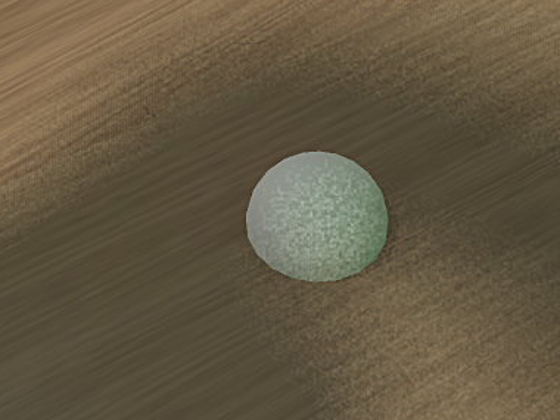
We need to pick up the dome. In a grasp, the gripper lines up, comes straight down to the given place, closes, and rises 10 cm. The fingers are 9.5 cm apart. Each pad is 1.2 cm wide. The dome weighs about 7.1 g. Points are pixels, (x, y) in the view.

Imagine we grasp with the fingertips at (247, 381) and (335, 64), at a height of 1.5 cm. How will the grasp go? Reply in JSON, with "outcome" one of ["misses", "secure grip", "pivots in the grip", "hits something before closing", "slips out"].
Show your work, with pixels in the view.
Way in: clear.
The fingers overlap it by 0.3 cm from their tips.
They meet a corner or a slope.
That's too steep for friction to hold.
Answer: {"outcome": "slips out"}
